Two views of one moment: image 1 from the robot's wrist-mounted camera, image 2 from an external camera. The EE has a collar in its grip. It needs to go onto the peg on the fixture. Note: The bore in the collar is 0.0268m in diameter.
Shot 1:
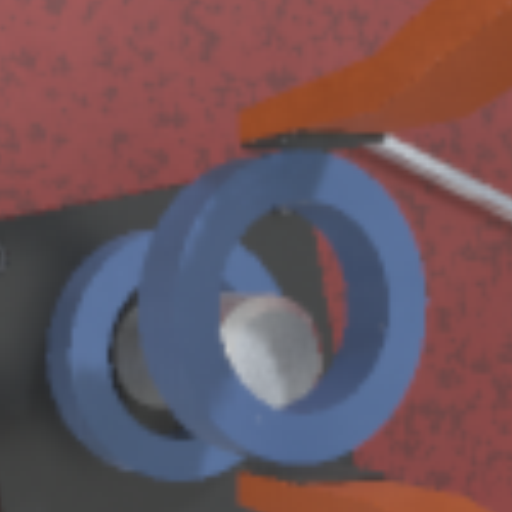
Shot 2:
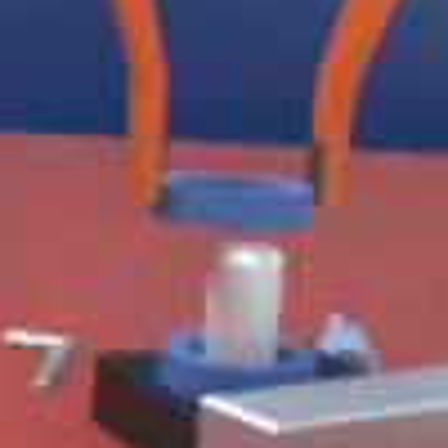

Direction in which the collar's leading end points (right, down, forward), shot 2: [-0.05, 0.99, 0.10]
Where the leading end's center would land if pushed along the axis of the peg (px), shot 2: (226, 253)
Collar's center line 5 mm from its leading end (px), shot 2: (230, 198)
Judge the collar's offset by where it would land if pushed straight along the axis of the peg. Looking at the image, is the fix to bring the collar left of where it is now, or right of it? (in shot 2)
The fix is to bring it right.
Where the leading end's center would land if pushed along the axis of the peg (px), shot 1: (232, 306)
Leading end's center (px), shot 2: (229, 219)
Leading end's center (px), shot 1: (266, 306)
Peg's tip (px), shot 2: (247, 248)
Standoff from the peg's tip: 8.8 mm
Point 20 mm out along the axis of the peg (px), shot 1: (362, 366)
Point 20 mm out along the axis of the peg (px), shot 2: (254, 169)
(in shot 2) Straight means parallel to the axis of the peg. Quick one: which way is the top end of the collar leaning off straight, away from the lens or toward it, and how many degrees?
Away from the lens, 3.7°
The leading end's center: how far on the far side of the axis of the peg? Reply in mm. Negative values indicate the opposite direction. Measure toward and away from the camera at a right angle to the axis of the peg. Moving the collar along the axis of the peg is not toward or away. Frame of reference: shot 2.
-9.0
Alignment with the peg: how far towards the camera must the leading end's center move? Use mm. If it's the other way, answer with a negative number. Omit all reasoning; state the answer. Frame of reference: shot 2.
-9.0
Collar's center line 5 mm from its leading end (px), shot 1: (289, 307)
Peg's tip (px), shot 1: (276, 360)
